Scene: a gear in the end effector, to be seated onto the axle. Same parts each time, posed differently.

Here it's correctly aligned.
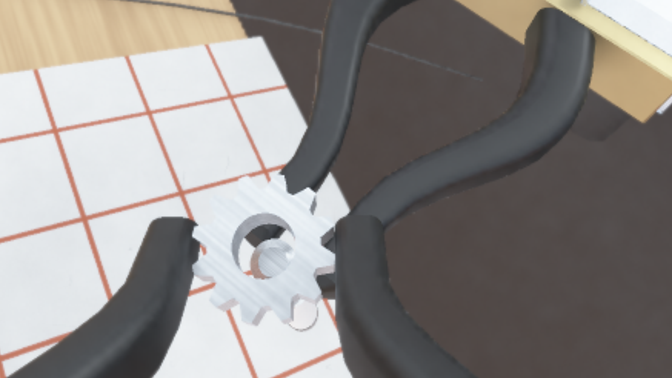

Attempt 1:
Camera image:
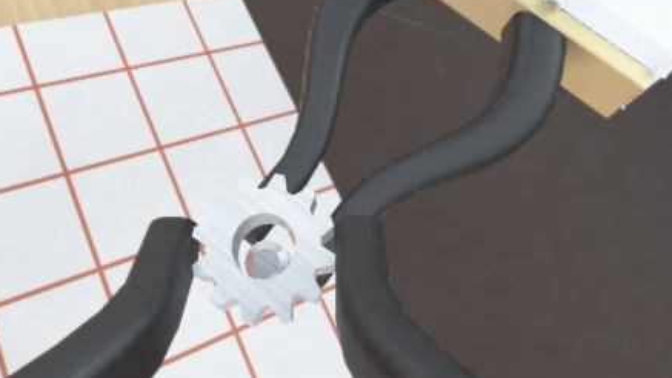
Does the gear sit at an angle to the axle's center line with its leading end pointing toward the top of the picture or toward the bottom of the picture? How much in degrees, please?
down, 5°
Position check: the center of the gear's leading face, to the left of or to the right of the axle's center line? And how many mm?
right, 1.2 mm
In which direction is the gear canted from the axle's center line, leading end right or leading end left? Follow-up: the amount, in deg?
right, 3°
